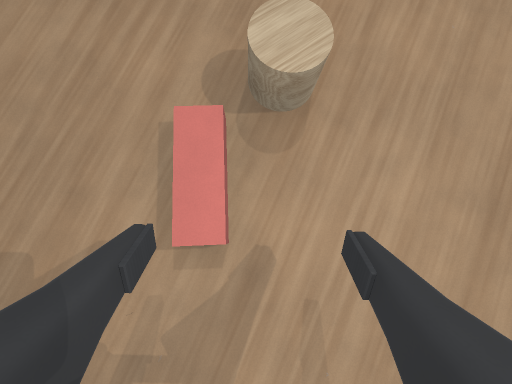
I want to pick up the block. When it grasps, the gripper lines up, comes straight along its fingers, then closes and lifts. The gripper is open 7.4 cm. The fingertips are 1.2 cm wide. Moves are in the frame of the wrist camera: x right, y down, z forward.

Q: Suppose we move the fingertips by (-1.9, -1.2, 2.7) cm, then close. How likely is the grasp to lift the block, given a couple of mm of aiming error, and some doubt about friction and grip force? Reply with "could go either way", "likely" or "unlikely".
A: could go either way

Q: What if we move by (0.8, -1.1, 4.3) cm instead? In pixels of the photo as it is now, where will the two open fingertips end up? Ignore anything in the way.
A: (199, 202) and (331, 206)

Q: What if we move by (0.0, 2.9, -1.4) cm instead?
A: (139, 328) and (356, 334)

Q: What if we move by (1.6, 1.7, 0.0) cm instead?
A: (196, 280) and (383, 285)

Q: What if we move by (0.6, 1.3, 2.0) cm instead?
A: (184, 255) and (341, 260)

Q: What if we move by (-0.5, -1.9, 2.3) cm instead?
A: (162, 188) and (315, 193)

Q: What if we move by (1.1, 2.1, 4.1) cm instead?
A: (205, 260) and (338, 264)
